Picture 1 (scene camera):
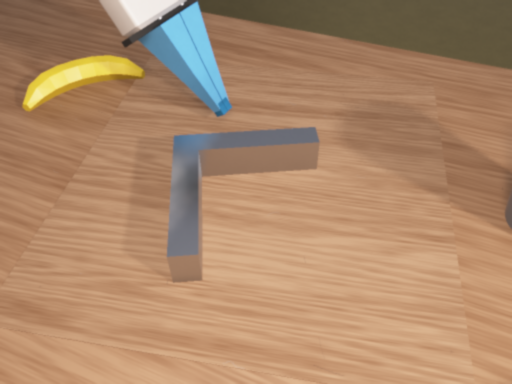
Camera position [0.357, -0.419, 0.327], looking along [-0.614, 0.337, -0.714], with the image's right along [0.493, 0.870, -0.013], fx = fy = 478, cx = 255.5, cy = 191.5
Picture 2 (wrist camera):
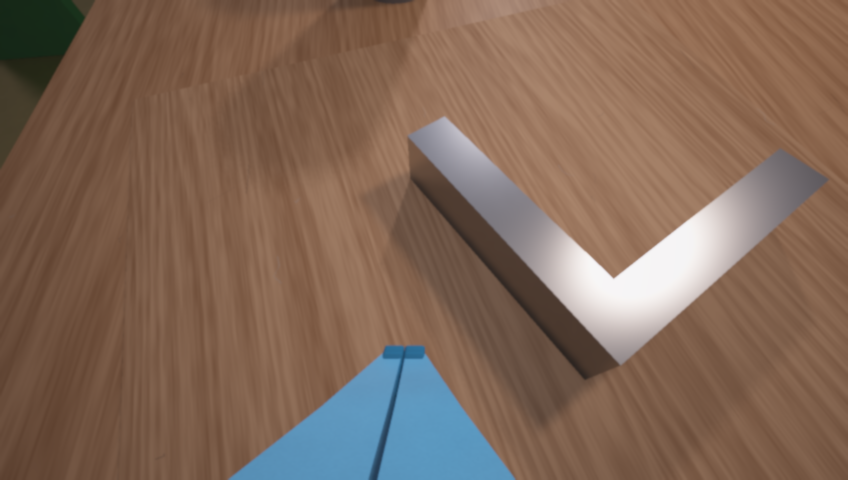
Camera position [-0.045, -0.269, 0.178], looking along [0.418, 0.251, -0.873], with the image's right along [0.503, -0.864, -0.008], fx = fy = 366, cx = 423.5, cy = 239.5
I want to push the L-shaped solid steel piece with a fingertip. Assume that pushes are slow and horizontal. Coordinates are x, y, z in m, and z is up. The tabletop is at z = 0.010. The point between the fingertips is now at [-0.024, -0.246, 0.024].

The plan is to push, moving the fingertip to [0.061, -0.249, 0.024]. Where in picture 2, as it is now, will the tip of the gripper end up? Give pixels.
[499, 211]

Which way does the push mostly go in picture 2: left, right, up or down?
up

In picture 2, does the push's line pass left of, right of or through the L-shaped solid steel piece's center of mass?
Left of it

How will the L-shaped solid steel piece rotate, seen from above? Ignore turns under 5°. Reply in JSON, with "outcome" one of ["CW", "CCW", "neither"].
{"outcome": "CW"}
